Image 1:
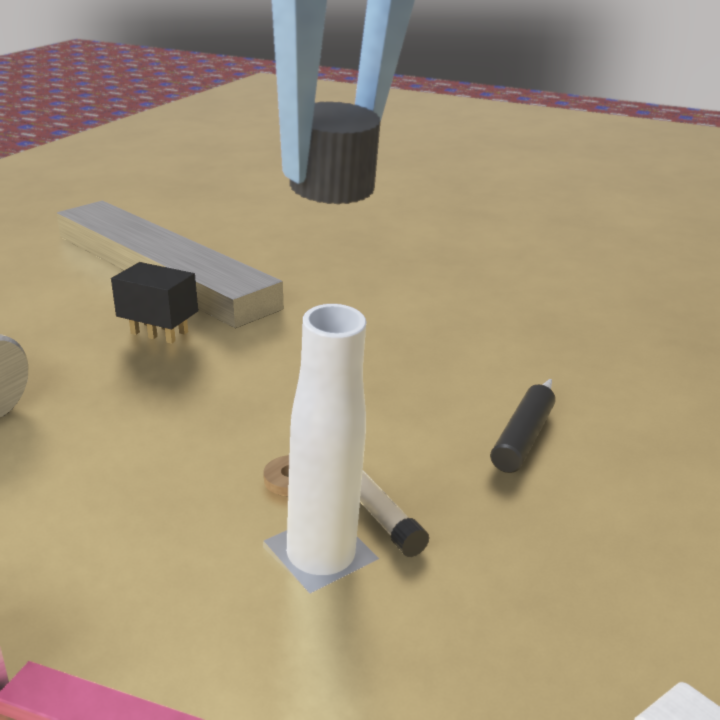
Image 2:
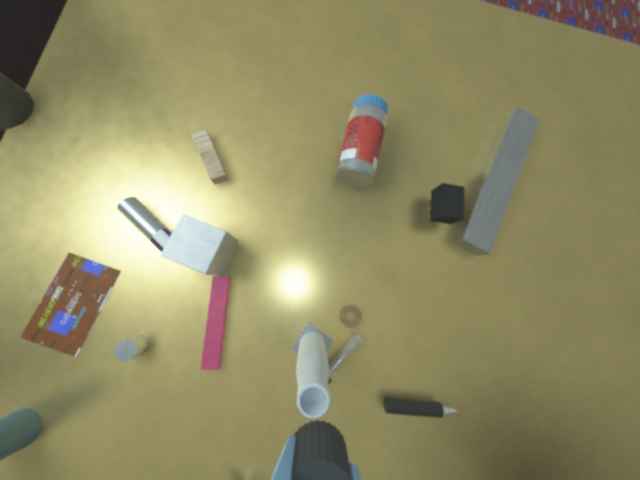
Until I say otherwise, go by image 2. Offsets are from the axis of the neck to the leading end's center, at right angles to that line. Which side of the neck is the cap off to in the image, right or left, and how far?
Right, 1.4 mm
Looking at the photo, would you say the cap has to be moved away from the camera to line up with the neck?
Yes
